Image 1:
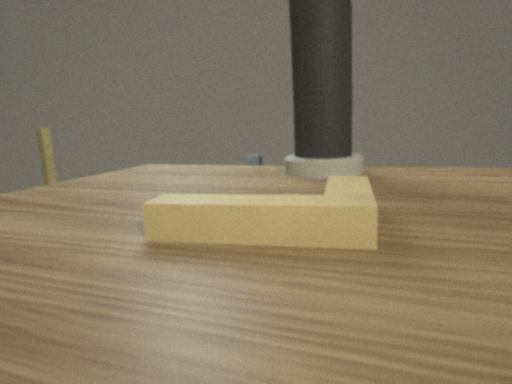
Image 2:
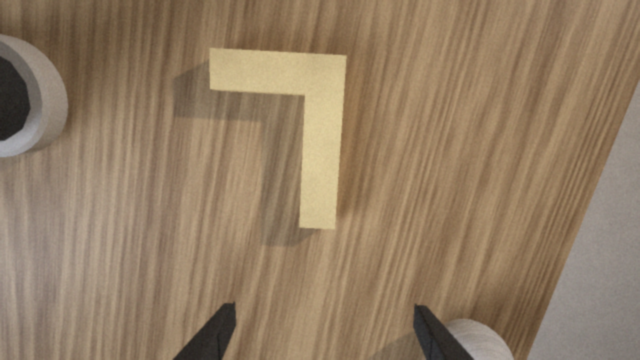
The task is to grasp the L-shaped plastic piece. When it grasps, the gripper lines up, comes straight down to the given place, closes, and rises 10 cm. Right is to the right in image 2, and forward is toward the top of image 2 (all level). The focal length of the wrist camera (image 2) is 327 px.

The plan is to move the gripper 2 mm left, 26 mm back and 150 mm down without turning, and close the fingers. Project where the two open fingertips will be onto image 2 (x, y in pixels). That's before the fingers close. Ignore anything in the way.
(284, 230) and (361, 231)

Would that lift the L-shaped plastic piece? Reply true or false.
false

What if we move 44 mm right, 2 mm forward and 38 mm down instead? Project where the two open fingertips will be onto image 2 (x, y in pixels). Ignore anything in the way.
(351, 260) and (487, 262)

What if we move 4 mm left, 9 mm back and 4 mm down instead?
(229, 328) and (398, 330)

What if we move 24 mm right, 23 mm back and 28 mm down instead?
(308, 321) and (448, 322)

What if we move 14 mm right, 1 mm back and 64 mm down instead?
(292, 244) and (408, 245)

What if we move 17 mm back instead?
(238, 355) and (410, 357)

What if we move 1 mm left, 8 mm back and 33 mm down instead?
(253, 285) and (390, 287)

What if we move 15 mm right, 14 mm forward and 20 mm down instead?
(283, 252) and (439, 254)
